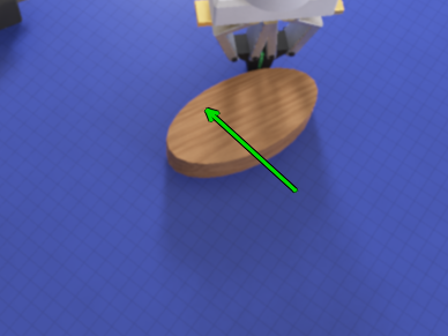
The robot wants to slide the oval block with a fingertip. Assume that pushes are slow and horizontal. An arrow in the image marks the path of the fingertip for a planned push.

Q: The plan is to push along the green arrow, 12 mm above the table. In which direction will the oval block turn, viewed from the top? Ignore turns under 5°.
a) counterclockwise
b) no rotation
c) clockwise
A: c
